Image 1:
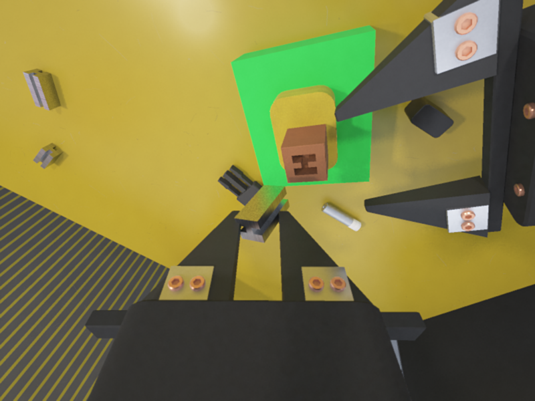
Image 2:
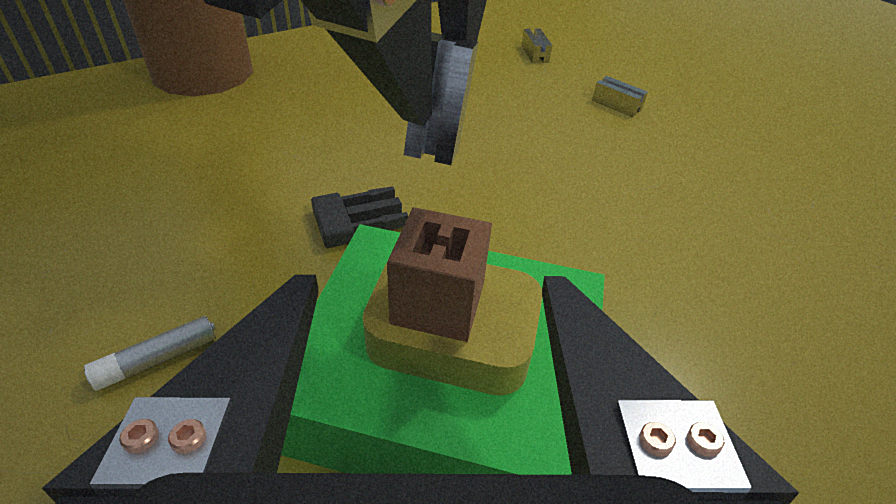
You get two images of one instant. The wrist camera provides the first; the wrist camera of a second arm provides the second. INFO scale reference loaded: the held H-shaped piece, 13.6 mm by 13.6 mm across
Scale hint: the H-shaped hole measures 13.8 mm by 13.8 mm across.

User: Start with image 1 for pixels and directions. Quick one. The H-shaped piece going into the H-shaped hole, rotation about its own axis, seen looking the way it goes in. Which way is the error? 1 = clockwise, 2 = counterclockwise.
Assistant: 2
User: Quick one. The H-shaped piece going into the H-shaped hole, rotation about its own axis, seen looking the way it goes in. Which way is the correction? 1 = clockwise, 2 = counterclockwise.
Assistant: 1
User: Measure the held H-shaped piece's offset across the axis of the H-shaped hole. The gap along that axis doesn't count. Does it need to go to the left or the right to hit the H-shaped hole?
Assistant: right
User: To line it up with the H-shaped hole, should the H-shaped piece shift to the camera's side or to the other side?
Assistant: the camera's side
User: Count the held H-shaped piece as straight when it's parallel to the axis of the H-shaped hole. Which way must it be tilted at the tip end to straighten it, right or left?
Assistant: left
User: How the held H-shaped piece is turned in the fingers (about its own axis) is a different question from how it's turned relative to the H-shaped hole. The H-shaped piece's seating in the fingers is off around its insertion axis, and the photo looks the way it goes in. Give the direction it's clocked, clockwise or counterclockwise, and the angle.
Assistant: counterclockwise, 16°
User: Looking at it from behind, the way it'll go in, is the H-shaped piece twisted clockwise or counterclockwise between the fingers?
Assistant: counterclockwise
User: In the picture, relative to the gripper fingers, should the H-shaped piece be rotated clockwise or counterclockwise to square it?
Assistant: It should be rotated clockwise.
